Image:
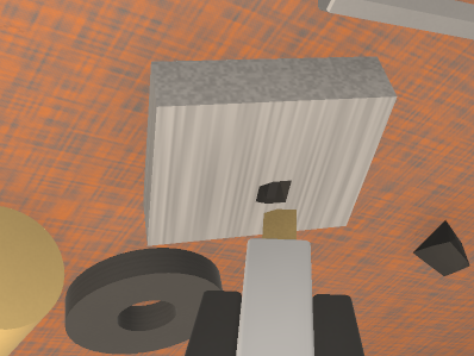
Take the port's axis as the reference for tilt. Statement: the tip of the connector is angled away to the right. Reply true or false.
true
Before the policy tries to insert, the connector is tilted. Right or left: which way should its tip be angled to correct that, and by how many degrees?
Left, 10 degrees
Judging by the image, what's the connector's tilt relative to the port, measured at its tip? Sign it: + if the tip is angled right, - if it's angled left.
10°
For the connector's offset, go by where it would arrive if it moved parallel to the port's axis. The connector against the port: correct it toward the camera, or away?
toward the camera
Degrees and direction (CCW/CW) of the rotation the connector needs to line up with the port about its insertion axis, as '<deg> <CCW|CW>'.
6 CW
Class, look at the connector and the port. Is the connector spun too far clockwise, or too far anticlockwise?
anticlockwise
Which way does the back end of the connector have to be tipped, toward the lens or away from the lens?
Away from the lens
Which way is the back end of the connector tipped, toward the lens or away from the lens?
Toward the lens
